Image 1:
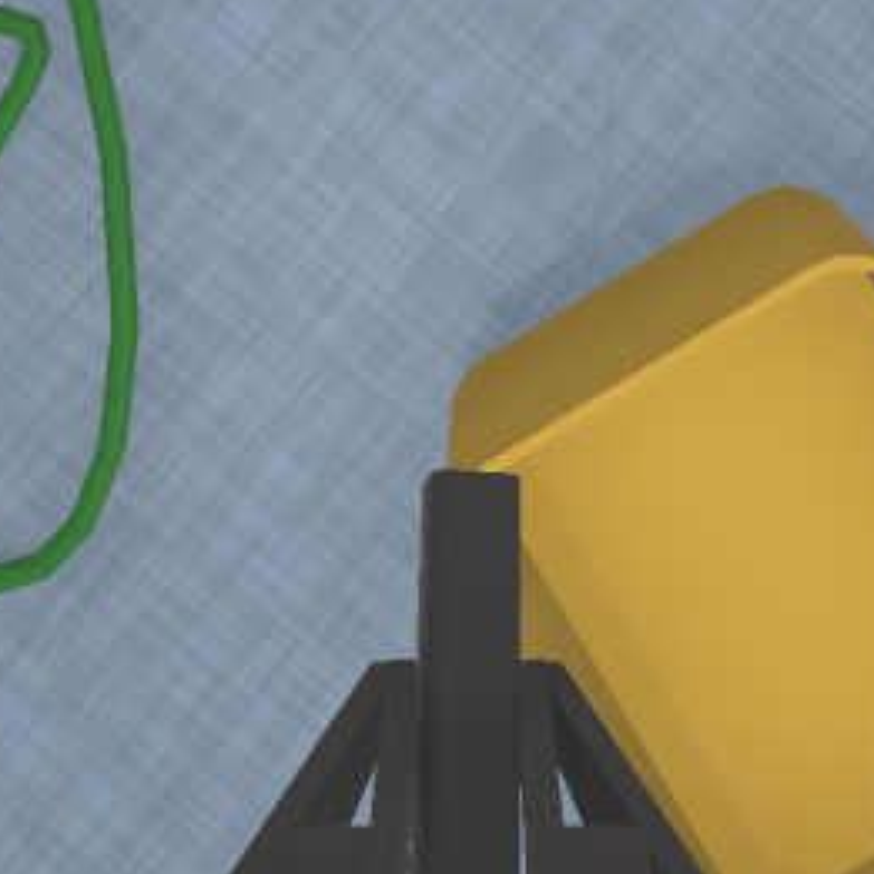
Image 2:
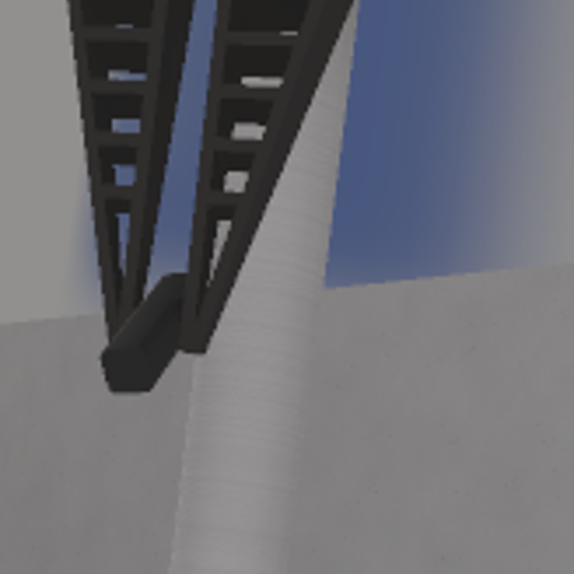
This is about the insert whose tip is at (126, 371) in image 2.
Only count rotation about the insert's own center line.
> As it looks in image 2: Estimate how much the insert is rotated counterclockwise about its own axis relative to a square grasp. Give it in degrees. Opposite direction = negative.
11
